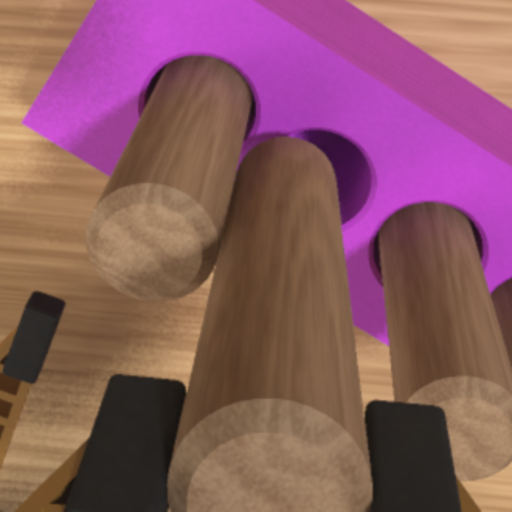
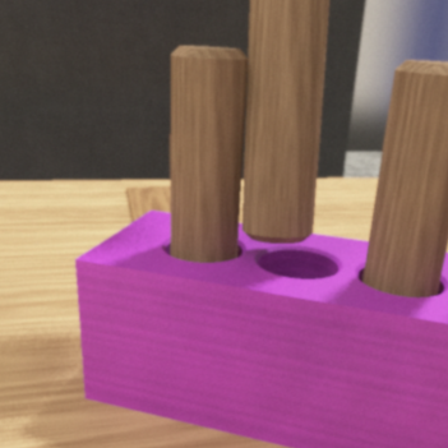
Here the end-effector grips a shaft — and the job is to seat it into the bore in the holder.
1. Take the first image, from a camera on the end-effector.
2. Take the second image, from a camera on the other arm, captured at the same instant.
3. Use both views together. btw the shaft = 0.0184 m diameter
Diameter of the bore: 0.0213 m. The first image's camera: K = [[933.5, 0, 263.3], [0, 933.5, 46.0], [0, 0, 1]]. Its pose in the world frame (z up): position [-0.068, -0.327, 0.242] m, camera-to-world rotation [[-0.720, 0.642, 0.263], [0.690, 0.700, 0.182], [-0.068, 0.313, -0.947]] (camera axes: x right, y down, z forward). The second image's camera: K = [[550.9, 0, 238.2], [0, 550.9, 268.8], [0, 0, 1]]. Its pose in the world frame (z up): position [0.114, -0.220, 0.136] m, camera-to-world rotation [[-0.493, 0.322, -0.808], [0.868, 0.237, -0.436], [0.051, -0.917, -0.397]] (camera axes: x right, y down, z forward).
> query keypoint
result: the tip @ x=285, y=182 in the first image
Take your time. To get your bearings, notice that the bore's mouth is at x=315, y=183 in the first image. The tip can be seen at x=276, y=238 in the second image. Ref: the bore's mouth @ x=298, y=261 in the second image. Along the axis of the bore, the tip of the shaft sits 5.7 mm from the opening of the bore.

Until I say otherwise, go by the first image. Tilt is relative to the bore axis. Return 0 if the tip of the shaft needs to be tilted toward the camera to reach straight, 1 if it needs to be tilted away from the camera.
0

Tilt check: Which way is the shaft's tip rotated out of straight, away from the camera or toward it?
The tip is rotated 9° away from the camera.

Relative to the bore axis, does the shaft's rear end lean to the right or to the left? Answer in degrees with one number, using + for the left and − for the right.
-1

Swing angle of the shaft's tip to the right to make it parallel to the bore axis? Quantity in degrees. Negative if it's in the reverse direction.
1

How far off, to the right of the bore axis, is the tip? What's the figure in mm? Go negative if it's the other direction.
-5.6

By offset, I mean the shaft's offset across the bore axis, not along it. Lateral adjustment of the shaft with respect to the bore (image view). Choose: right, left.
Right

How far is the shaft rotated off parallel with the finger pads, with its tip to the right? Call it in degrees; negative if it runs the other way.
-1

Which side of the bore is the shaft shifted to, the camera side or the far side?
The camera side, 2.5 mm.
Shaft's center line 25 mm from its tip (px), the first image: x=283, y=232
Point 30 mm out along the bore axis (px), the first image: x=312, y=268
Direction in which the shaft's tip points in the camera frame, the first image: [0.04, -0.17, 0.98]
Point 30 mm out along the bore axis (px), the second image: x=310, y=146
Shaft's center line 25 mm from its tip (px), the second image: x=282, y=139
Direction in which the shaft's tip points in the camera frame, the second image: [-0.03, 0.97, 0.26]
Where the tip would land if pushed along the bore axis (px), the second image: x=275, y=258
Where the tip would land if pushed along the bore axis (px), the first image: x=287, y=168
